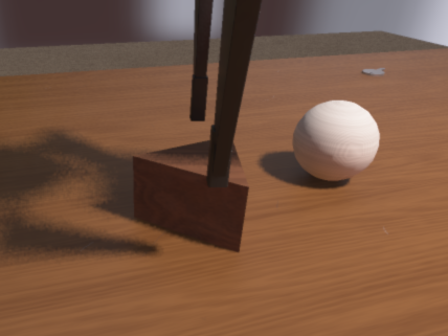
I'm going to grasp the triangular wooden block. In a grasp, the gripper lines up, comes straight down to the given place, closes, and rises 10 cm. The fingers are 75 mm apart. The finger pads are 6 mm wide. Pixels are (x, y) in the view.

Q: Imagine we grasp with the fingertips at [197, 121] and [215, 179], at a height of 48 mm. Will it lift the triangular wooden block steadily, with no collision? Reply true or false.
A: false
